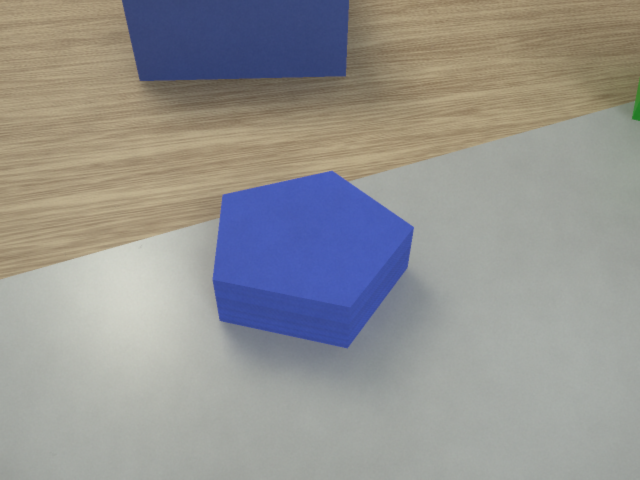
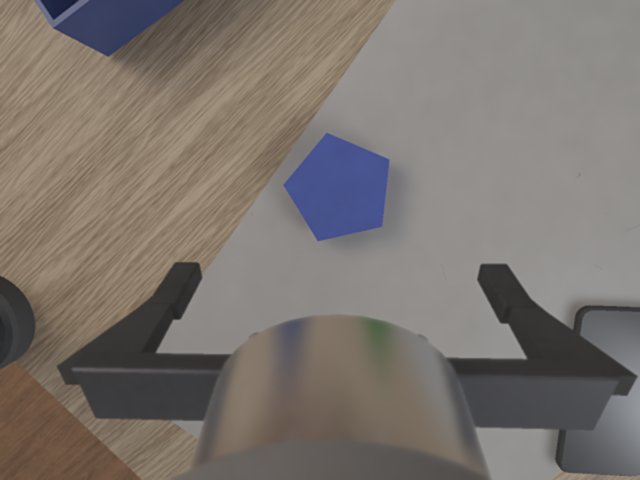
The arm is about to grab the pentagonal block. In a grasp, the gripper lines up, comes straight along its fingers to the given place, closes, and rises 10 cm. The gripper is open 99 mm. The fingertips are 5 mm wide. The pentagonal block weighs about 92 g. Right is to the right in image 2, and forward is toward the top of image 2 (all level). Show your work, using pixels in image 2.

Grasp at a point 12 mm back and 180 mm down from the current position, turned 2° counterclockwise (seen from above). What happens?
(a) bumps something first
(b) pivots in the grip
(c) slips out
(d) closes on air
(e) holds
Open fingertips: [278, 234] and [399, 230]
Their height above the table: 5 mm
Way in: clear.
The fingers overlap it by 18 mm from their tips.
They meet a corner or a slope.
That's too steep for friction to hold.
Answer: c
